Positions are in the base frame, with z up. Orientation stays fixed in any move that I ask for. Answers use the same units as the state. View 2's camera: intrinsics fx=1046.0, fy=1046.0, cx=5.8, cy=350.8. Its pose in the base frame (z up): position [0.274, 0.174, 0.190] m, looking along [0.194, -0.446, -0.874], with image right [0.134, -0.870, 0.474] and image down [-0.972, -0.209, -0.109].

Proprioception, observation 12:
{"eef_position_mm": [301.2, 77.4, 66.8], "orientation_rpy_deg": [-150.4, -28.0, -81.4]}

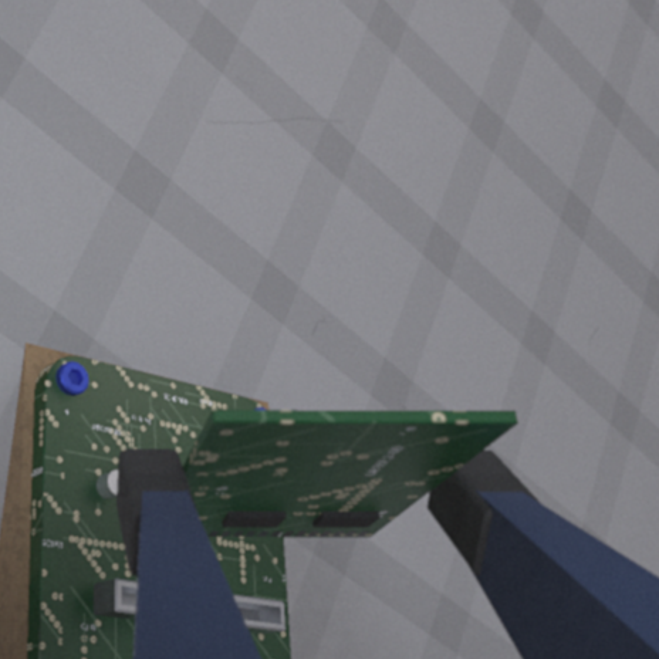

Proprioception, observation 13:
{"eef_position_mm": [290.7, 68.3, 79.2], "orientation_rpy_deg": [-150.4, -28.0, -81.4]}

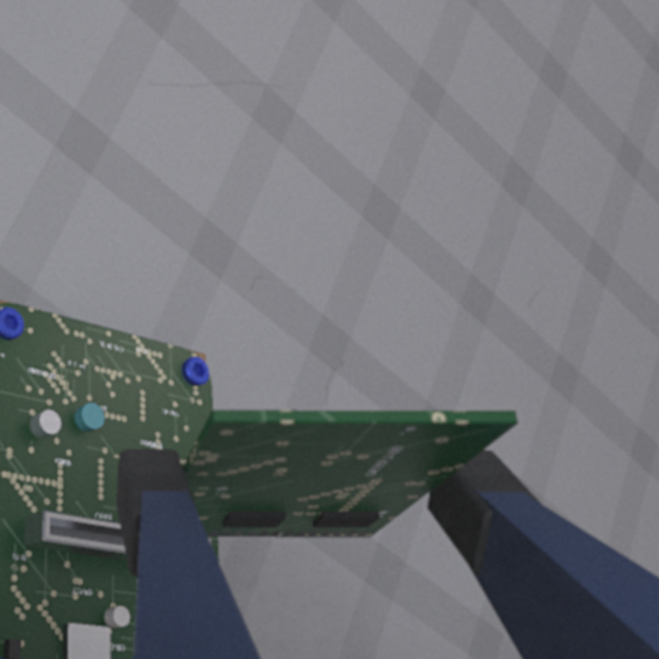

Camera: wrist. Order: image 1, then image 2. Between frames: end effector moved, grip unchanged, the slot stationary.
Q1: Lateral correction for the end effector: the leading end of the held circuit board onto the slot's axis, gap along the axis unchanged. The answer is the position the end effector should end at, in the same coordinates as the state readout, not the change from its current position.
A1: [295.2, 68.4, 78.3]
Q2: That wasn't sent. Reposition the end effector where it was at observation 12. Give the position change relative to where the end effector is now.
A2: [10.5, 9.1, -12.4]
